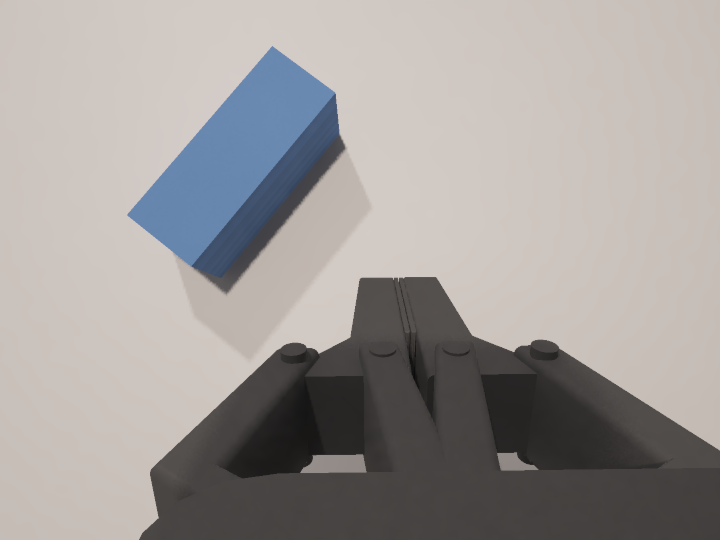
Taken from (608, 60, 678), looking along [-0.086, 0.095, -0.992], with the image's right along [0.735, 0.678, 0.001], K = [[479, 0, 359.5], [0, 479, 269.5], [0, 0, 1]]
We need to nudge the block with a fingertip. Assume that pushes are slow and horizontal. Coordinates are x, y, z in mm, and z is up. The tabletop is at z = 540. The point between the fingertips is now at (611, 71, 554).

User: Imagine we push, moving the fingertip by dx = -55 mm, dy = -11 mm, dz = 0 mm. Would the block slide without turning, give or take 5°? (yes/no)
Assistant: no

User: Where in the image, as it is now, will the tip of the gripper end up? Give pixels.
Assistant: (216, 196)

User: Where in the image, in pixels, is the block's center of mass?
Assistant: (244, 169)

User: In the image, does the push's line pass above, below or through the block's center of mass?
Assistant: Below it

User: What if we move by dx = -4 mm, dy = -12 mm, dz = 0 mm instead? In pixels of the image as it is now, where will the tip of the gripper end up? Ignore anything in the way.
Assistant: (354, 329)

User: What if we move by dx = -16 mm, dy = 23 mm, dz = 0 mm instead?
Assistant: (411, 203)

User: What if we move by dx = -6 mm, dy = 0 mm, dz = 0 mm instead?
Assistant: (379, 289)
